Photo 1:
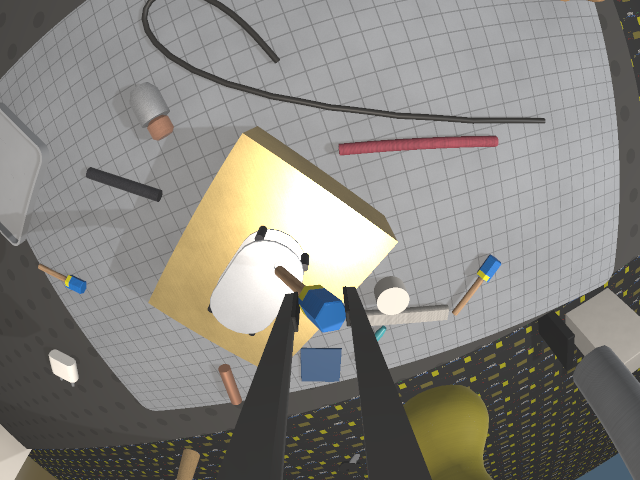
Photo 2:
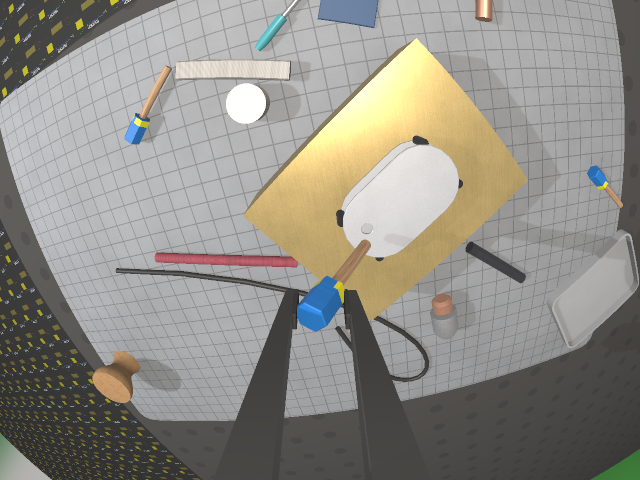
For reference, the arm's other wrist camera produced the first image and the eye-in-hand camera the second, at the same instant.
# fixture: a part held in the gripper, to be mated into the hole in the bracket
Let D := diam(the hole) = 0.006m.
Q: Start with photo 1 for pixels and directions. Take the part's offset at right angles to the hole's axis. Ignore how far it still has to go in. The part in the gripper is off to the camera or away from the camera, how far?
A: To the camera, 4.1 mm.
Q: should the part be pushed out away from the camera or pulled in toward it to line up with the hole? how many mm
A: pushed out away from the camera, 4.1 mm
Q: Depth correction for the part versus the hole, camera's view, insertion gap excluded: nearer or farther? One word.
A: farther
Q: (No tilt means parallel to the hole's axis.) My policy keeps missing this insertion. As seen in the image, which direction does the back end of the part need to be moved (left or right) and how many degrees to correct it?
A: Left, 23 degrees
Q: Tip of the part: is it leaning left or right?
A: Left.
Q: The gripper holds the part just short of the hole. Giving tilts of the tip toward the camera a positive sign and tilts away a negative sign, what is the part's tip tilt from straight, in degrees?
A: -17°
